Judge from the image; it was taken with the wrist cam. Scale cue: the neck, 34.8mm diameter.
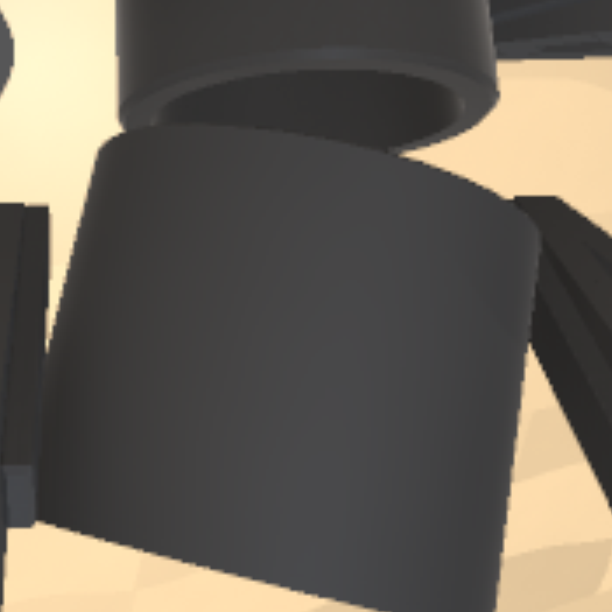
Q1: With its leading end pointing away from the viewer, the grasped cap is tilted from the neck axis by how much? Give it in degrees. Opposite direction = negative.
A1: 3
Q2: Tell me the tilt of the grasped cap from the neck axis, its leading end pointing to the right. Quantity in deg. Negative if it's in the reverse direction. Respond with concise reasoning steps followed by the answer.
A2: Leading end at [310, 202]
30 mm back along its center line: [245, 549]
If it were straight, that would be at [334, 560]
The difference has a component of 88.7 px to the left
At about 12.25 px/mm, that's 88.7 / 12.25 = 7.2 mm
Its tail end leans asin(7.2 / 30) = 14° that way, so its leading end points to the right
Final answer: 14
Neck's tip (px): [305, 120]
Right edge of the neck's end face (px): [491, 109]
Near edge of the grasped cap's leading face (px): [308, 132]
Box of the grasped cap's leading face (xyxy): [97, 121, 540, 267]
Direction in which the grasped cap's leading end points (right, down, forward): [0.23, -0.92, 0.32]
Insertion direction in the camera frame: [-0.02, -0.95, 0.33]
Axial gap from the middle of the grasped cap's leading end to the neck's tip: 7.8 mm
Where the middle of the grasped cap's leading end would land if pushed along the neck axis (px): [305, 120]
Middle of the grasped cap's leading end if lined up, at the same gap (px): [310, 203]
